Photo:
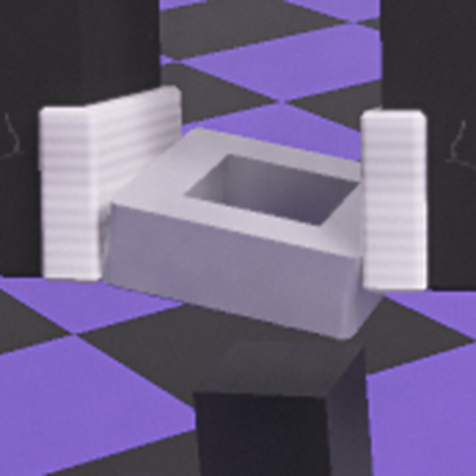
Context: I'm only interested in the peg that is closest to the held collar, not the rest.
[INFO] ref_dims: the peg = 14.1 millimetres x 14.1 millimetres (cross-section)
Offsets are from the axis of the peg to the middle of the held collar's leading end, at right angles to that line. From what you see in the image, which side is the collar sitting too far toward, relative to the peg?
The left

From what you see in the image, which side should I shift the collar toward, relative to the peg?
The right

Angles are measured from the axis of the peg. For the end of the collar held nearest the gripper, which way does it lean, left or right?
right

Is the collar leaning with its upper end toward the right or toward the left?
Its upper end is leaning toward the right.

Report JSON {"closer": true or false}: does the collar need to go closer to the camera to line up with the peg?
{"closer": true}

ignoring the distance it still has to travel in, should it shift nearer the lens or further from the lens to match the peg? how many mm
nearer the lens, 1 mm

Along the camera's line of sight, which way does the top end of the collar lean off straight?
Toward the camera
